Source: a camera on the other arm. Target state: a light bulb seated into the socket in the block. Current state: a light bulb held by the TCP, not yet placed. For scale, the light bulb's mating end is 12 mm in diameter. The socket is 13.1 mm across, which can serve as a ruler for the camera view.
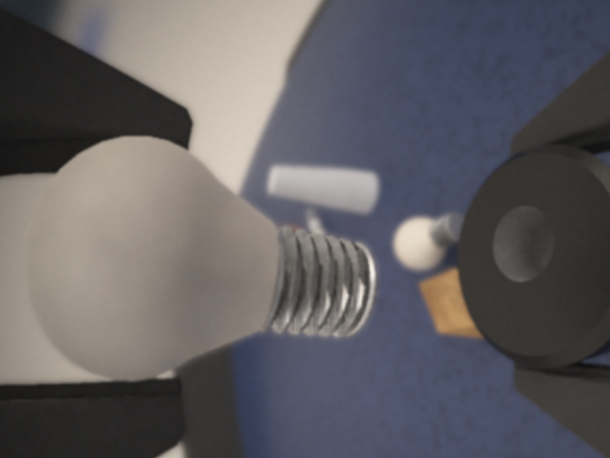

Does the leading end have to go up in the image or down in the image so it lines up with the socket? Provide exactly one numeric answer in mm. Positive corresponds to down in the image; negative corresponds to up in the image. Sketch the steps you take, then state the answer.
Leading end at x=352, y=289, socket at x=521, y=243
Gap along the axis ≈ 30.2 mm
Pushed straight in, it lands at x=510, y=292
Its miss has a component of 50.3 px down in the image
Scale that way ≈ 5.79 px/mm
Offset = 50.3 / 5.79 = 8.7 mm
Answer: -8.7
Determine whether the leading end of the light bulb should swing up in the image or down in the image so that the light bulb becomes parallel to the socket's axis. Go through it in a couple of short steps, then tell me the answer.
Leading end at x=352, y=289
30 mm back along its center line: x=94, y=253
If it were straight, that would be at x=94, y=290
The difference has a component of 37.6 px up in the image
At about 10.57 px/mm, that's 37.6 / 10.57 = 3.6 mm
Its rear end leans asin(3.6 / 30) = 7° that way, so its leading end points down in the image
Answer: up
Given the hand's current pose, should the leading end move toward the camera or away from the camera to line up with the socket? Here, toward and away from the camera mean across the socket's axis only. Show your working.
Leading end at x=352, y=289, socket at x=521, y=243
Gap along the axis ≈ 30.2 mm
Pushed straight in, it lands at x=510, y=292
Its miss has a component of 6.3 px away from the camera
Scale that way ≈ 4.53 px/mm
Offset = 6.3 / 4.53 = 1.4 mm
Answer: toward
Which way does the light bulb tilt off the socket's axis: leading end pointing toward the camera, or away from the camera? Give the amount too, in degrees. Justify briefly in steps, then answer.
If it were straight, the light bulb would be seen about 63° from end-on
It's seen about 59° from end-on
Its rear end leans 63 - 59 = 4° toward the camera, so its leading end points away from the camera
Answer: away, 4°
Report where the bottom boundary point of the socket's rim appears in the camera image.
x=518, y=281
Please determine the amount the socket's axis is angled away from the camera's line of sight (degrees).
38°
